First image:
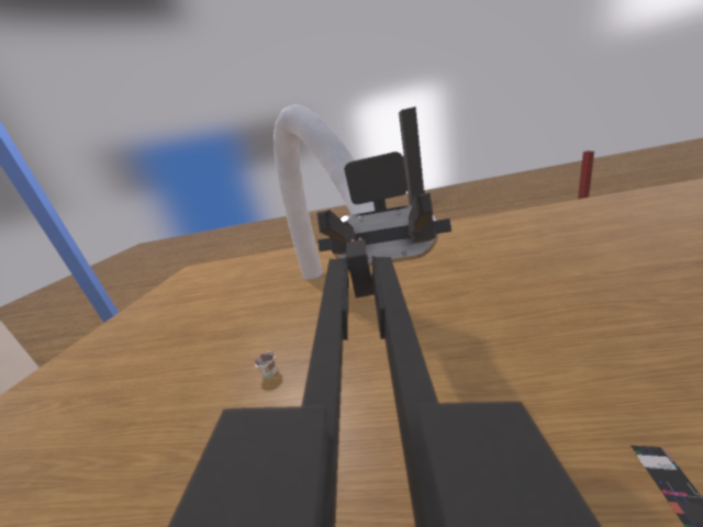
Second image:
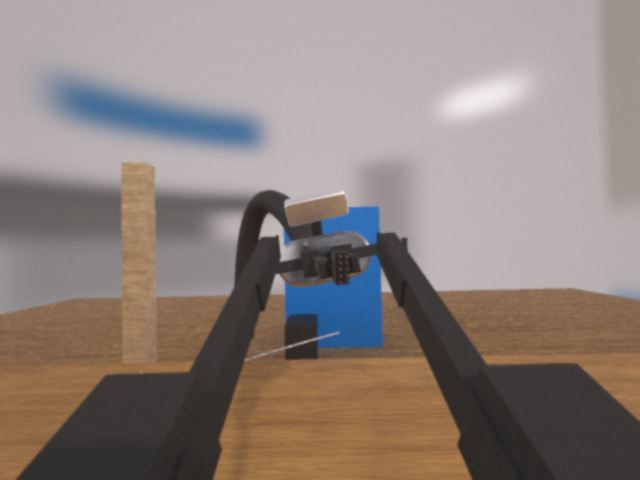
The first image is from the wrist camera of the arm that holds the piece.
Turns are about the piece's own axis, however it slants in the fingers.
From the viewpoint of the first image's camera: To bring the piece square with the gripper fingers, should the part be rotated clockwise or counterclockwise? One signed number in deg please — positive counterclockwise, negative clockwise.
-9
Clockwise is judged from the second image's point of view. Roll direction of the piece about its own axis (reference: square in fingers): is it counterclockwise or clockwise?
clockwise
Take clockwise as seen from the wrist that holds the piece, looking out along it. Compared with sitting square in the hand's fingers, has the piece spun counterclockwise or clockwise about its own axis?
counterclockwise
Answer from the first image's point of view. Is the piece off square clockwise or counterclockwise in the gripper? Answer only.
counterclockwise
